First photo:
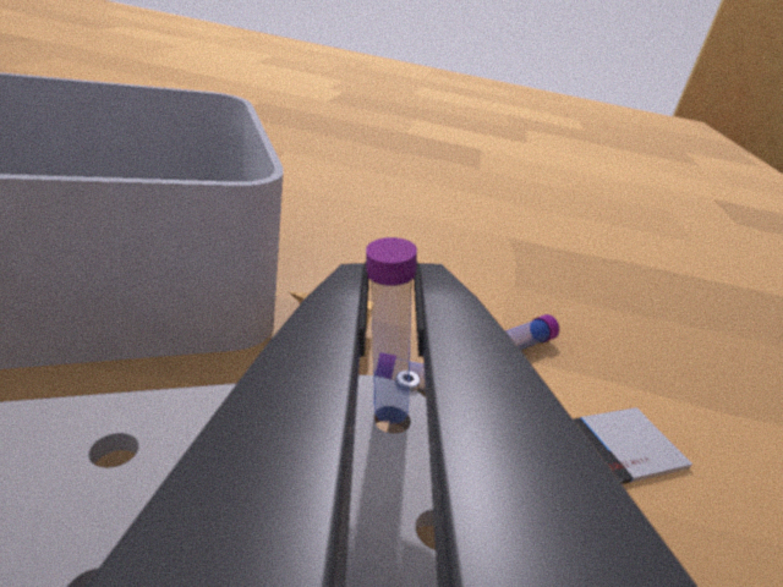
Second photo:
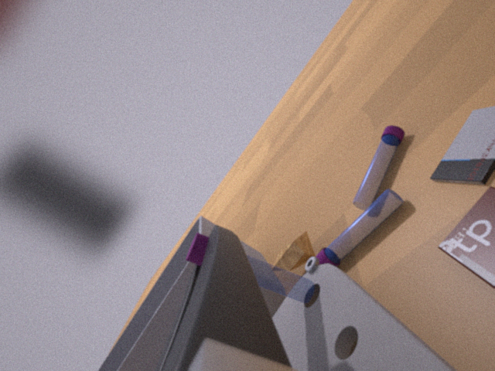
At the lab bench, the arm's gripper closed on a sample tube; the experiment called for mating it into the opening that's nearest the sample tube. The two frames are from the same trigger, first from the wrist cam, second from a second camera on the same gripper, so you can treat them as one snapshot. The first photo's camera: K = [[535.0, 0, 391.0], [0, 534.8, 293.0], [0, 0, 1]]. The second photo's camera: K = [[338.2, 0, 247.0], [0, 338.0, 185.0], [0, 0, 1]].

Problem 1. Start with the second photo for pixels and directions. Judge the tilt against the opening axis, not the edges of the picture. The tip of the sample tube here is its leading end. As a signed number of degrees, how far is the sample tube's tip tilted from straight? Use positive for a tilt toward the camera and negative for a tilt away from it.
+2°
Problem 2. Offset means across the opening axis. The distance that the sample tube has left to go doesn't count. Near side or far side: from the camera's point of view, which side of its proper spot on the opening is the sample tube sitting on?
Far side
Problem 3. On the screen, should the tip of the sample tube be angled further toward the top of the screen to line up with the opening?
No
